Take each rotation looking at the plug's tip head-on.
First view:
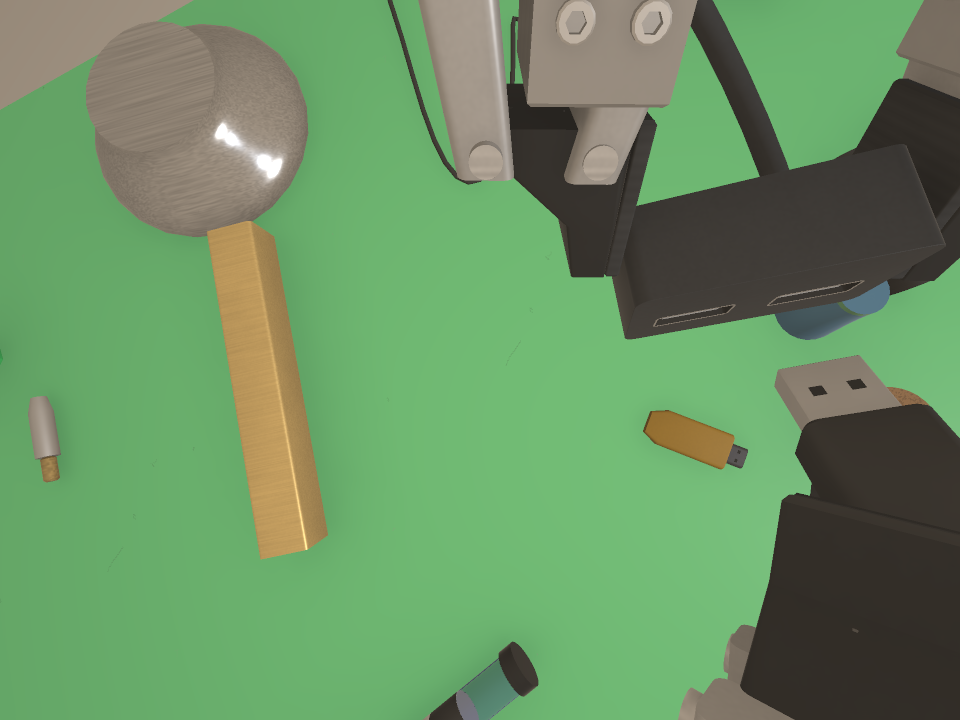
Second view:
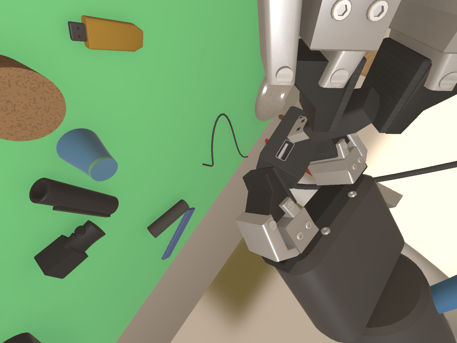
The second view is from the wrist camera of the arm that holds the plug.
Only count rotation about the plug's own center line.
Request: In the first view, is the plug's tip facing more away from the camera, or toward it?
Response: Away

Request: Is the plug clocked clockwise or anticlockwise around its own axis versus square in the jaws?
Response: Anticlockwise

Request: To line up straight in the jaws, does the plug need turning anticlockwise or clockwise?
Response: Clockwise
